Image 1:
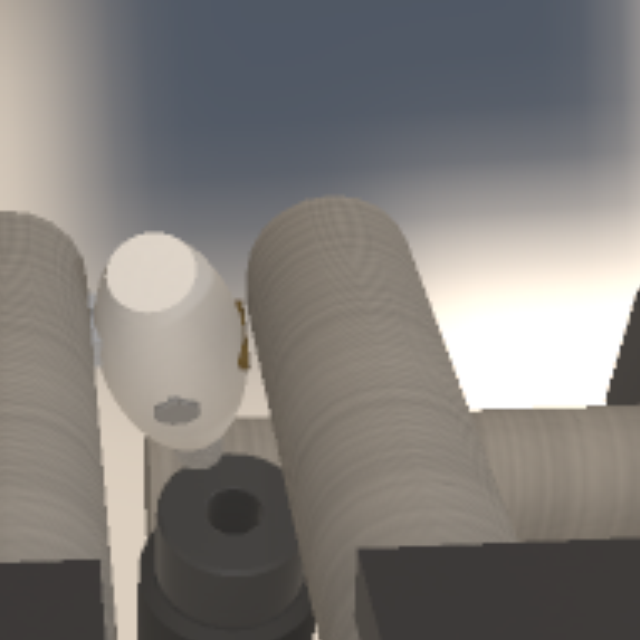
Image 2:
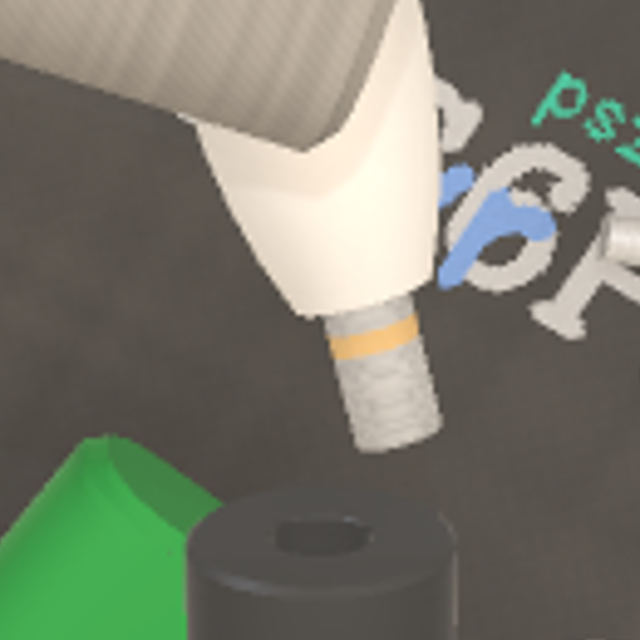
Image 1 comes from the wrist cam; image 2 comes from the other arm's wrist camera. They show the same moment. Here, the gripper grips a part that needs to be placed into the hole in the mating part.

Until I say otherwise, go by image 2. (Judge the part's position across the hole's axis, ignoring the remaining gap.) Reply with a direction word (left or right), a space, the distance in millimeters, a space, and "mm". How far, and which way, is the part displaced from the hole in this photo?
right 4 mm

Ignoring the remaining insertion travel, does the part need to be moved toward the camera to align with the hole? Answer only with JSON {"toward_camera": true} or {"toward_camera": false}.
{"toward_camera": true}

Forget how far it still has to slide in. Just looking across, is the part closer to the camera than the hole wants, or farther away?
farther away

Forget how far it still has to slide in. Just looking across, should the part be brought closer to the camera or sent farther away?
closer

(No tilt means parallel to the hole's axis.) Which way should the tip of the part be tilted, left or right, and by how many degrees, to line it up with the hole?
Left, 14 degrees

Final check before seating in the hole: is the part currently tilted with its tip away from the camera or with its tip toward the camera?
It is tilted with its tip 8° toward the camera.

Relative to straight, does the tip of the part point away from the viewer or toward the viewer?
toward
